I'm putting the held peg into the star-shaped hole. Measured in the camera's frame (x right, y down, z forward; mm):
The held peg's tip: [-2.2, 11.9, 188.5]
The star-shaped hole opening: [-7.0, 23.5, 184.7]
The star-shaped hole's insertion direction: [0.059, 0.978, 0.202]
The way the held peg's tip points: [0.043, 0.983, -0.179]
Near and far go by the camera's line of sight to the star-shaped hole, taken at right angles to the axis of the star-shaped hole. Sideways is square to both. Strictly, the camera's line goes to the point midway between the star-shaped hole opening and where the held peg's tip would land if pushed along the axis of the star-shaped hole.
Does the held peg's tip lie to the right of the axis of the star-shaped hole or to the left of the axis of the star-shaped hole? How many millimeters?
right, 5.7 mm

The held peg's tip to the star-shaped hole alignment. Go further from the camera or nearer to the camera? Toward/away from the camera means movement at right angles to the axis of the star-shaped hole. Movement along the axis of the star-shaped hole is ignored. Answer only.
nearer

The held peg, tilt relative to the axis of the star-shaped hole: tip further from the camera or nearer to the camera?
nearer

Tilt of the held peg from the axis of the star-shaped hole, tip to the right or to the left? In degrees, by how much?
left, 1.6°
